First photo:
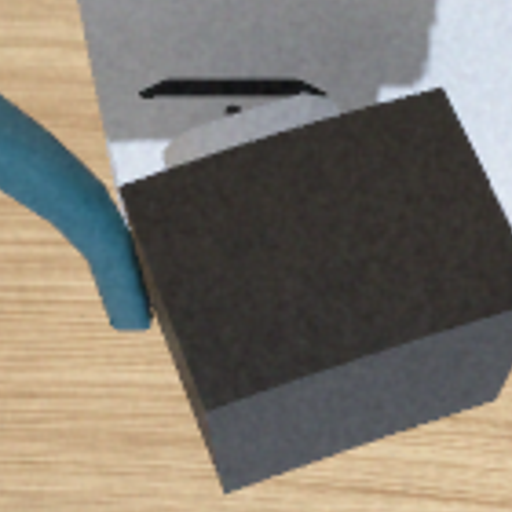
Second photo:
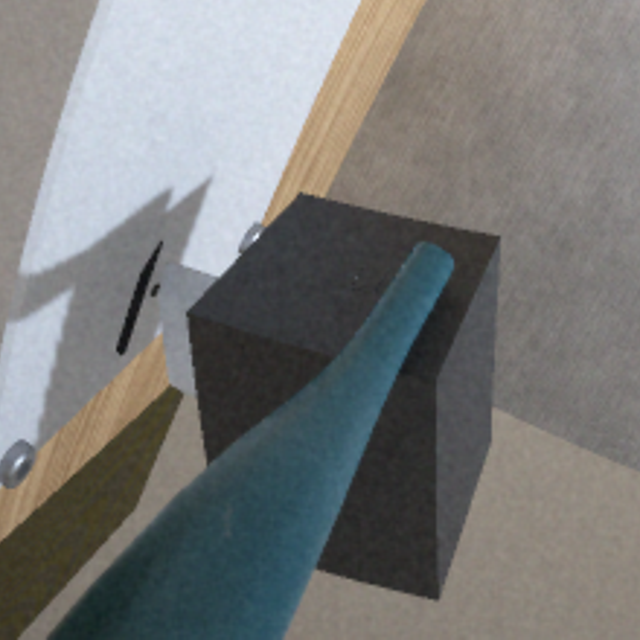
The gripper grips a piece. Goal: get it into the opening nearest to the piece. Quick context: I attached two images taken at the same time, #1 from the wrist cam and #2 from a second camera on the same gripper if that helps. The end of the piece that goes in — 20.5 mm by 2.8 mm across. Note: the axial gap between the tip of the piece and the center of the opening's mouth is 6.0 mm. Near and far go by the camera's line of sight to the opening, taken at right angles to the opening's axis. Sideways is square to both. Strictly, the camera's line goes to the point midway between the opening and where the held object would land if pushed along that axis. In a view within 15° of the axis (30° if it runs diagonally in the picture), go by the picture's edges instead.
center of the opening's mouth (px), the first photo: (232, 87)
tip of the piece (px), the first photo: (246, 116)
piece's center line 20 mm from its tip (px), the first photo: (309, 260)
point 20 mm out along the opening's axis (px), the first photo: (227, 233)
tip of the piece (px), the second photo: (168, 334)
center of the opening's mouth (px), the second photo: (135, 305)
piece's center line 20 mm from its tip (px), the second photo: (319, 382)
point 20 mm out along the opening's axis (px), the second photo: (271, 395)
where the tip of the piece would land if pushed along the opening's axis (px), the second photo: (127, 305)
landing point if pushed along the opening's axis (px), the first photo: (247, 74)
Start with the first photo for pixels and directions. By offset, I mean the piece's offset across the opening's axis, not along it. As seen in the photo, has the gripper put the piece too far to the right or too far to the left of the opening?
It has put it too far to the right.
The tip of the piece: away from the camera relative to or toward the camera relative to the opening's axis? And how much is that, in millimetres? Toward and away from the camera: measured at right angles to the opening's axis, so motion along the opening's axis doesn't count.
toward, 2.7 mm
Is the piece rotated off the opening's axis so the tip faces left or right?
left
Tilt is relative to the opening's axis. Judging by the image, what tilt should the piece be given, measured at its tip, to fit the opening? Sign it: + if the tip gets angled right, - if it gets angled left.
20.9°
